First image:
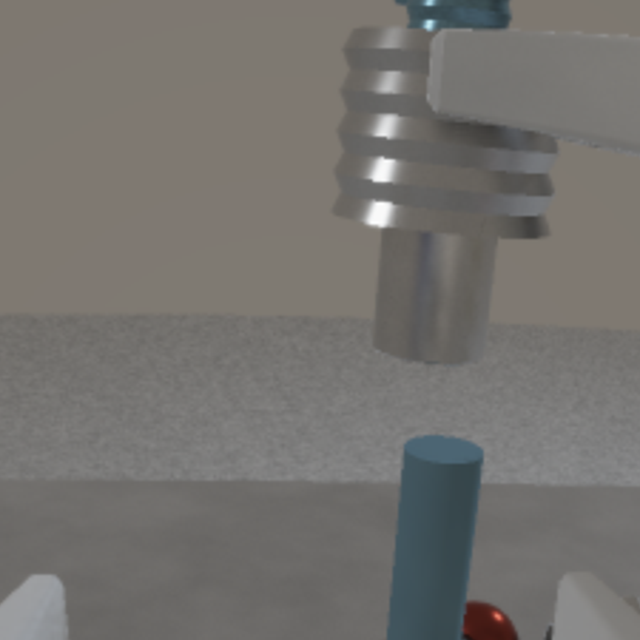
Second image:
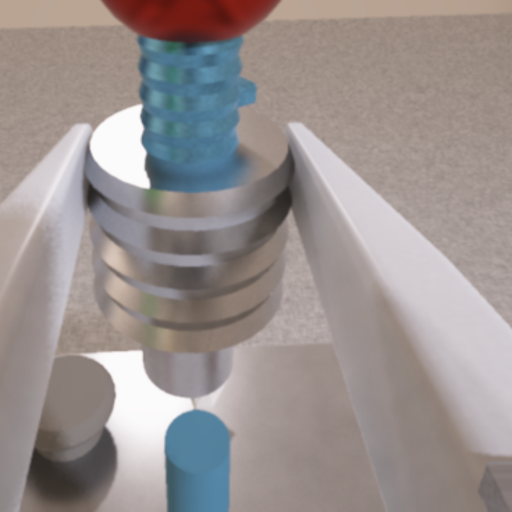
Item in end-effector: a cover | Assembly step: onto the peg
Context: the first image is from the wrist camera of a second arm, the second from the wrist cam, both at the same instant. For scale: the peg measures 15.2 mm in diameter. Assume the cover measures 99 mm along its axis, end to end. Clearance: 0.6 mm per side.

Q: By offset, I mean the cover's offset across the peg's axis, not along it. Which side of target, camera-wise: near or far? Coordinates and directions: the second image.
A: Far.
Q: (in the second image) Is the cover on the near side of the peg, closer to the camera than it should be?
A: No
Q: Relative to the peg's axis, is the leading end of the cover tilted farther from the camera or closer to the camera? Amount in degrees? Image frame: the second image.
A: 1.4° farther
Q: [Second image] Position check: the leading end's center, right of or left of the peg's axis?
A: Left
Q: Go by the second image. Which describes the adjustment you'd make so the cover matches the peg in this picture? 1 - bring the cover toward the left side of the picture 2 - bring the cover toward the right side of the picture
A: 2
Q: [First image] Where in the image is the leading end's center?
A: (428, 350)
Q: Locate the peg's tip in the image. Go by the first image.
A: (443, 449)
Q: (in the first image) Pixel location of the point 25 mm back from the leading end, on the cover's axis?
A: (441, 212)
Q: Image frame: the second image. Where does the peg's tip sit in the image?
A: (197, 439)
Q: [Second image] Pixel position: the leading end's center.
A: (187, 358)
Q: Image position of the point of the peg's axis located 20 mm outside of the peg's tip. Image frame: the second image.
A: (196, 375)
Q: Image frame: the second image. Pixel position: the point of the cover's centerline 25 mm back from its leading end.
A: (188, 270)
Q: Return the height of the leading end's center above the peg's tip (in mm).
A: 19.5
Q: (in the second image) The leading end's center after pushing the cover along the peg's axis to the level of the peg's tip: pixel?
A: (188, 419)
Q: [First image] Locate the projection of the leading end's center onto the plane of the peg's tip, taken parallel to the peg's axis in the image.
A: (419, 451)
